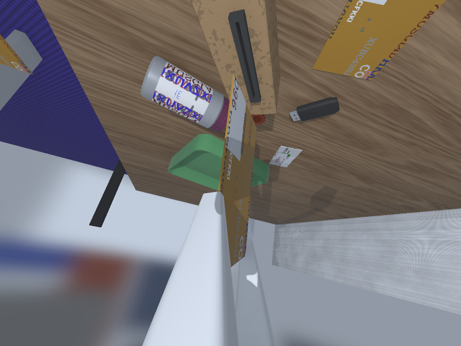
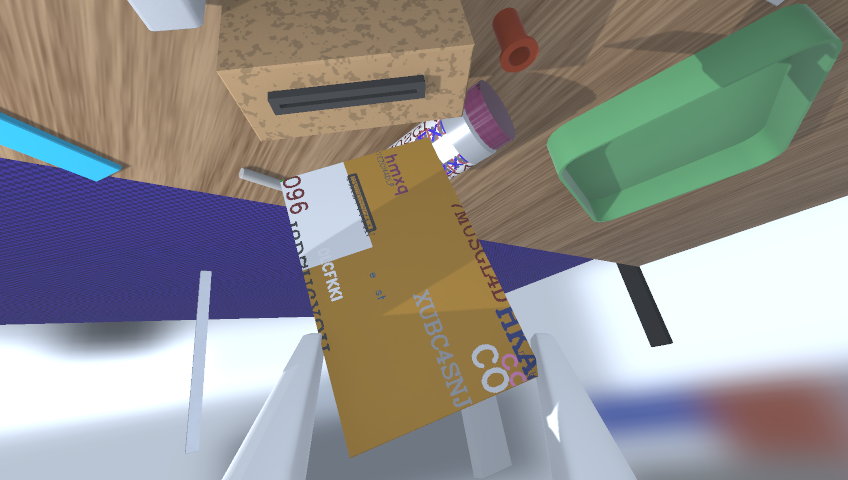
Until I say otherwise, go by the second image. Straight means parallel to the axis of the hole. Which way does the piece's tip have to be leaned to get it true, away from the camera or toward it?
Toward

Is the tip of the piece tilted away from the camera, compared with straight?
Yes

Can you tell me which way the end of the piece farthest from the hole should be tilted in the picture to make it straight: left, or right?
Left

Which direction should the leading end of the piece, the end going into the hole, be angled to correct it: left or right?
right

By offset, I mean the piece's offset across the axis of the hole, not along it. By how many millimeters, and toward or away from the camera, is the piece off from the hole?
4.7 mm toward the camera.

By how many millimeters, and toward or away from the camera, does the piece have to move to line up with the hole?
4.7 mm away from the camera.
